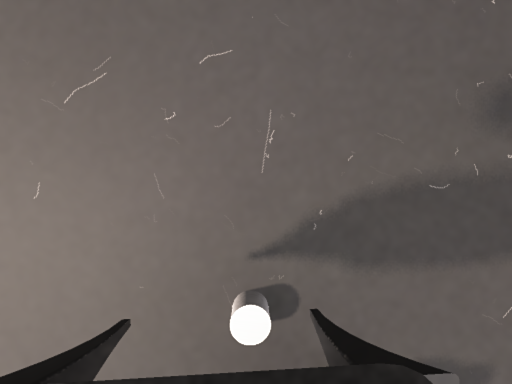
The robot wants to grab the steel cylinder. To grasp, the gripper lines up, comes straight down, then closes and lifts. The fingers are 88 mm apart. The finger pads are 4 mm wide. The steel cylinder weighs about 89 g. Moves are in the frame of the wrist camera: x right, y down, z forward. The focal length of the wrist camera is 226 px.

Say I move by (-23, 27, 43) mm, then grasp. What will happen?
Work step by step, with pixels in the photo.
Open fingertips: (132, 324) and (261, 317)
Their height above the table: 12 mm
Way in: a finger hits the steel cylinder at (266, 322).
Answer: A finger hits the steel cylinder on the way in.

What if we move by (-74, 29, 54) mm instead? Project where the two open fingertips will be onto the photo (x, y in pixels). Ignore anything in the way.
(71, 318) and (192, 312)

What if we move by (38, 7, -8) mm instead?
(204, 348) and (395, 337)
